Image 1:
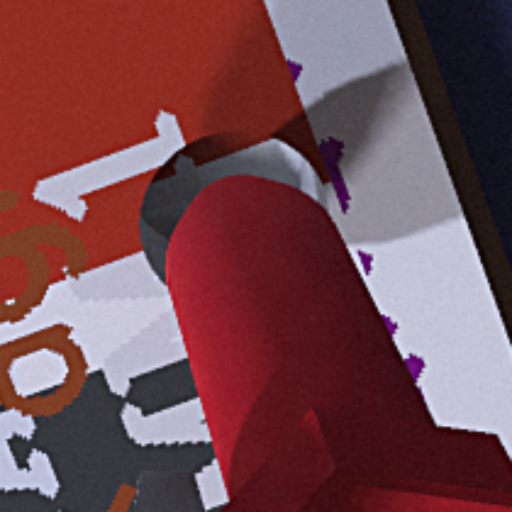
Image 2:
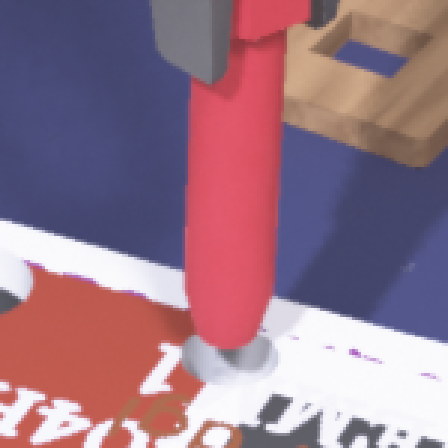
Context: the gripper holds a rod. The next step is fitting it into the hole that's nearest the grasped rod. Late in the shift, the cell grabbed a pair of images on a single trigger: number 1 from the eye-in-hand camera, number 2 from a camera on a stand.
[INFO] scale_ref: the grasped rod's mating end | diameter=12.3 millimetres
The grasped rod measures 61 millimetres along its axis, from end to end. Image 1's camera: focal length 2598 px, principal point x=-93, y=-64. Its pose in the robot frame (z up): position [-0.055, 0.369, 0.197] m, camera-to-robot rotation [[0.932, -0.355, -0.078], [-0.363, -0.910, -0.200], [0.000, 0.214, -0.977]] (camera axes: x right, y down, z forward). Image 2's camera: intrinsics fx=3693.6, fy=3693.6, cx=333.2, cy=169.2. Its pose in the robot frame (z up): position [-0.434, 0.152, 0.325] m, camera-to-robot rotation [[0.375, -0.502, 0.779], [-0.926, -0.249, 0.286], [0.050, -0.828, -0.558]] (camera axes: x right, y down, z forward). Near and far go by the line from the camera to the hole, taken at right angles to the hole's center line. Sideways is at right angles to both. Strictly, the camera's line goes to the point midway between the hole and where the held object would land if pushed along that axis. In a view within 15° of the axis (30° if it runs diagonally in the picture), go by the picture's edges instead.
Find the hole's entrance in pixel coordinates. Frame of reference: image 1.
x=234, y=222

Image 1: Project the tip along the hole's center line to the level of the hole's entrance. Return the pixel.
x=234, y=212

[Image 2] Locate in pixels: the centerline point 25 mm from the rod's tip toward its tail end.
x=233, y=180

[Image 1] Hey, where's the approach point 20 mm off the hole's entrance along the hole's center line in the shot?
x=272, y=321

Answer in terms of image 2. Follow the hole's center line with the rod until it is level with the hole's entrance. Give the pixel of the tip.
x=225, y=354

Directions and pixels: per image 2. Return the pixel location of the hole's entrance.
x=229, y=356

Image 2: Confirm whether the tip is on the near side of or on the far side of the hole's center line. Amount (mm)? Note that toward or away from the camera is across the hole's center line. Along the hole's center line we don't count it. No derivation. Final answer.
far side, 1 mm

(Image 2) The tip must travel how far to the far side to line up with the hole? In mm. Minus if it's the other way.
-1

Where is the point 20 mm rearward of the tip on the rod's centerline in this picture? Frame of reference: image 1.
x=281, y=333

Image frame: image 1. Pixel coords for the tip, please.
x=241, y=230

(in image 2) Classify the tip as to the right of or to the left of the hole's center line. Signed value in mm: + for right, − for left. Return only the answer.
-1

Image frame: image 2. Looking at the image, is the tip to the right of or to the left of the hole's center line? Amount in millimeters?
left, 1 mm

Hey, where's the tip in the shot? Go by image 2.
x=226, y=331

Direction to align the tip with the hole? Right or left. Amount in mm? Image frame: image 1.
0 mm
